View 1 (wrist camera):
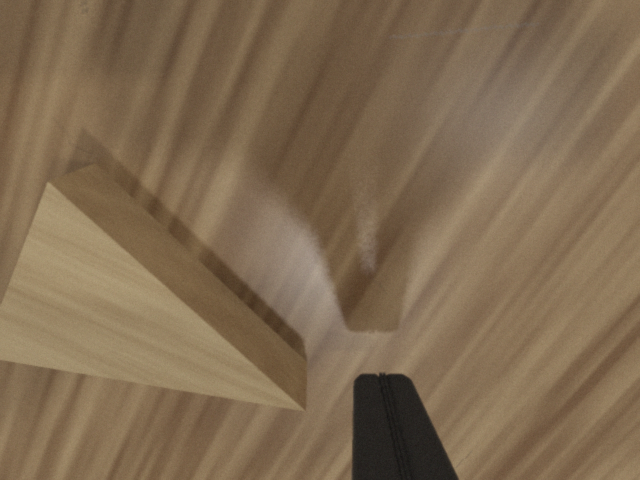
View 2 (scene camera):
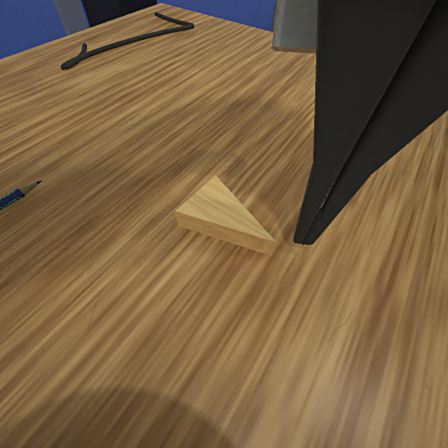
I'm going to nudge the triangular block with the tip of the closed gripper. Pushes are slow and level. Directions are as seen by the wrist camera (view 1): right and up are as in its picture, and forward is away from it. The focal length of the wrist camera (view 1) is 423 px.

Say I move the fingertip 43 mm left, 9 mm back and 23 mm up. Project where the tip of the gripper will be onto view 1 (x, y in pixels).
(180, 285)

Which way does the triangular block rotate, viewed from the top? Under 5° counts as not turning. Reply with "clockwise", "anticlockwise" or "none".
none
